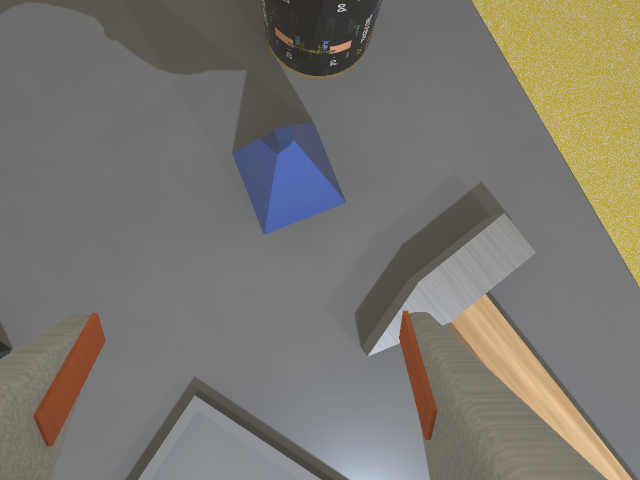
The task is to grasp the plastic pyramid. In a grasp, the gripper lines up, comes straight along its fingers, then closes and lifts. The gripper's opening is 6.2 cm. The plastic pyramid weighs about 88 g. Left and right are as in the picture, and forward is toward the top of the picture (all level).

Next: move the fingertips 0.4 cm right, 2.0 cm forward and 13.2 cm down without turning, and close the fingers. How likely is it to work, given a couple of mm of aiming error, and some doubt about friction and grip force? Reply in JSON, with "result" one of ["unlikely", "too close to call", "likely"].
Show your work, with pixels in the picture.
Open fingertips: (226, 252) and (352, 252)
Their height above the table: 5.1 cm
Way in: clear.
Between the pads: nothing. They close 3.3 cm short of it.
Answer: {"result": "unlikely"}

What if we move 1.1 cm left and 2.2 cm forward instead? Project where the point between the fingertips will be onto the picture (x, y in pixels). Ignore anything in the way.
(202, 219)

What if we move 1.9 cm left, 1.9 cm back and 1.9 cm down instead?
(182, 394)

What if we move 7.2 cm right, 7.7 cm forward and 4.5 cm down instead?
(494, 65)

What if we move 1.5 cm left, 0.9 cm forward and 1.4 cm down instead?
(197, 281)
